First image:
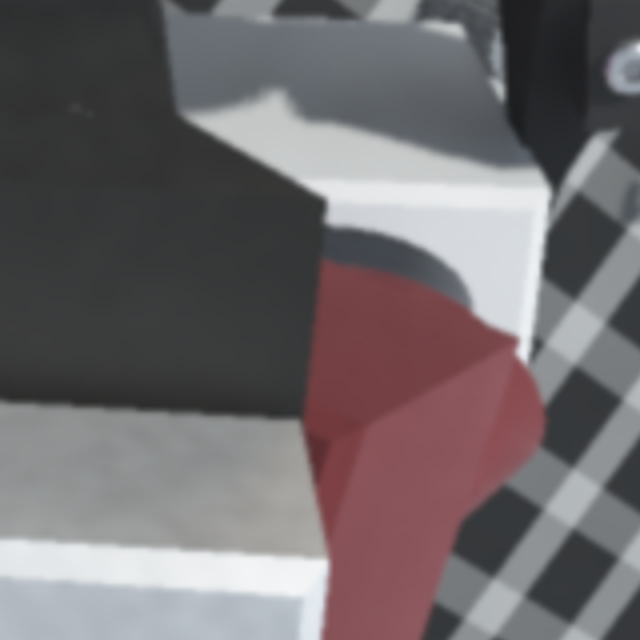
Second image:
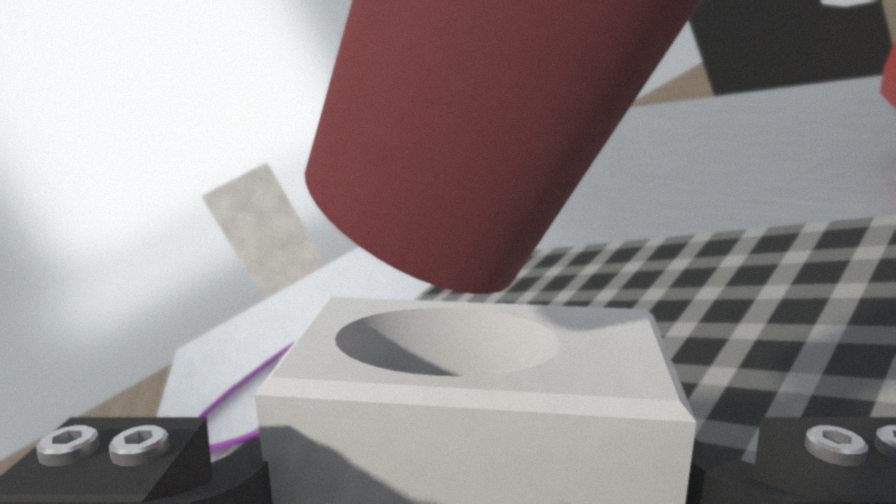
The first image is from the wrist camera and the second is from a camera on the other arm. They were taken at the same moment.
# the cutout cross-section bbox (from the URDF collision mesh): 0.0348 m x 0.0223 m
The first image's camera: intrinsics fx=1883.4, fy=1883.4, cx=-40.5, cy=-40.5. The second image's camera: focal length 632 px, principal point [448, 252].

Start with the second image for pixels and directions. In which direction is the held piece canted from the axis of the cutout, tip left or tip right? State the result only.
Left
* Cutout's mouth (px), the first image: [319, 312]
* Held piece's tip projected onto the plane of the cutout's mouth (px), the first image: [361, 280]
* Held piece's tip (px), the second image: [408, 225]
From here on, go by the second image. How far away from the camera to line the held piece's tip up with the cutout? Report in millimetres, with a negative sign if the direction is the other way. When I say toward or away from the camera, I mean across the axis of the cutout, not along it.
+3
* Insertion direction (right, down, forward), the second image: [0.01, 0.94, 0.34]
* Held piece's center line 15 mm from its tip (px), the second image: [447, 140]
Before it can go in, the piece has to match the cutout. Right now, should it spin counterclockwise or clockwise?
counterclockwise
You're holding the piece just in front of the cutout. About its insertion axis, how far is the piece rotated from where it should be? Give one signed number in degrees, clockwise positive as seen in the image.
+12°
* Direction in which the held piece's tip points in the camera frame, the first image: [0.46, 0.07, 0.89]
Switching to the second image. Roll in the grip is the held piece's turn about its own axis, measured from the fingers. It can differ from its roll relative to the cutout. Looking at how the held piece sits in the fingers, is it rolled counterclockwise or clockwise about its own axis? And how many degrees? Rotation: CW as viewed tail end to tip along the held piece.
6° clockwise
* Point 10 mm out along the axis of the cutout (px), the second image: [445, 278]
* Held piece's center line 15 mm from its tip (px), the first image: [349, 392]
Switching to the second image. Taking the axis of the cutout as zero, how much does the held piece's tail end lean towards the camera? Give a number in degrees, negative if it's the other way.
+26
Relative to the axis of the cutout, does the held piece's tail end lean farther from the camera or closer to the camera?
Closer
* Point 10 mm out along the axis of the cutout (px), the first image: [331, 359]
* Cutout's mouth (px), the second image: [446, 338]
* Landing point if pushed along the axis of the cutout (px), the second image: [413, 350]
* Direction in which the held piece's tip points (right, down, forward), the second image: [-0.36, 0.66, 0.66]
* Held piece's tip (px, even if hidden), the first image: [389, 372]
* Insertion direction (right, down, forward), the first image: [0.06, -0.32, 0.94]
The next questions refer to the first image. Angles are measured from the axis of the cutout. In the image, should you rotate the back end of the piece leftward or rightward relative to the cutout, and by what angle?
Rightward, 17°
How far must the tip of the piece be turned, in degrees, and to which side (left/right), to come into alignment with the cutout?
17 degrees, left
